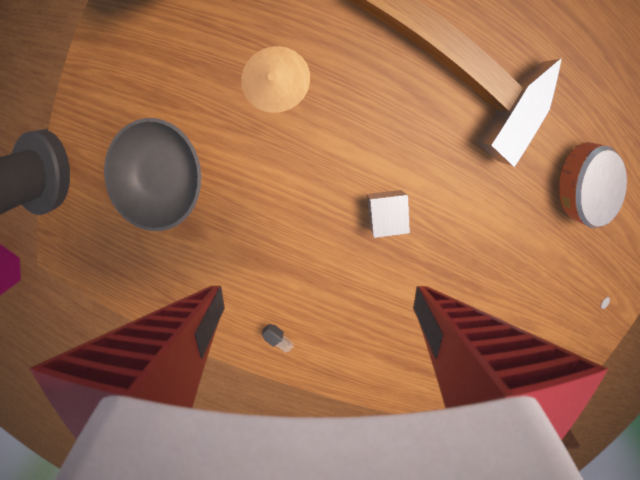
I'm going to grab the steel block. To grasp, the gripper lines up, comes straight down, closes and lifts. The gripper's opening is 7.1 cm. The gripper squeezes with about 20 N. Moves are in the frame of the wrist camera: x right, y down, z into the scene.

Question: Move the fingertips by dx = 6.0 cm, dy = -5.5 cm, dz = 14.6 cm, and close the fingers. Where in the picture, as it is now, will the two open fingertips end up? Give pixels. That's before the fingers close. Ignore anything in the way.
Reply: [349, 198] and [432, 200]

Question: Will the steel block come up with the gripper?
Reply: Yes
